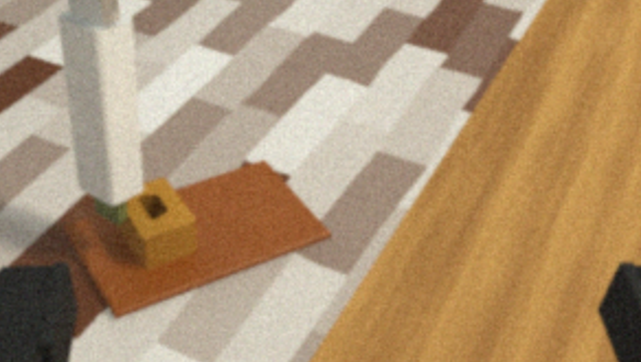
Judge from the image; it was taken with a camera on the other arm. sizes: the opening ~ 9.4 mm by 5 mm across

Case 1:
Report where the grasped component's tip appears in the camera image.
(113, 215)
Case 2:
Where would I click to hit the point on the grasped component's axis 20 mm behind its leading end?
(106, 139)
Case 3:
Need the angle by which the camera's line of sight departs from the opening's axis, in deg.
49 deg
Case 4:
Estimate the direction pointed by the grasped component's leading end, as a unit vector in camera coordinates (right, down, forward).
[-0.01, 0.80, 0.60]
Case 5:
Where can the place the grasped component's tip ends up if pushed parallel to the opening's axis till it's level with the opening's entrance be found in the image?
(113, 218)
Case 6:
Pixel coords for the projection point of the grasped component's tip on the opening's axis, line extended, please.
(153, 202)
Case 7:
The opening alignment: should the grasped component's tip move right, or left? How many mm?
Right, 10 mm
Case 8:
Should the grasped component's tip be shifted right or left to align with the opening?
Right
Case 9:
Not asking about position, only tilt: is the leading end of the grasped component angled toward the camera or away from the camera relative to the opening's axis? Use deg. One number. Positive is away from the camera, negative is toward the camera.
-8
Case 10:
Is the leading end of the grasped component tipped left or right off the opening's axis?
Left
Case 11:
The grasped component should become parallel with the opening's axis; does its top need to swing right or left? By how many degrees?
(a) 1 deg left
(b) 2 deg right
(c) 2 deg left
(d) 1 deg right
c
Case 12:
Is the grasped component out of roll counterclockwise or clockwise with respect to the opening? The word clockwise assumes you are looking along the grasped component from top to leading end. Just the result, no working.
Counterclockwise
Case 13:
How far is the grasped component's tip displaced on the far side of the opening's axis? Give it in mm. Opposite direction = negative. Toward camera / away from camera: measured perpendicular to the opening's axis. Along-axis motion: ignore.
-3
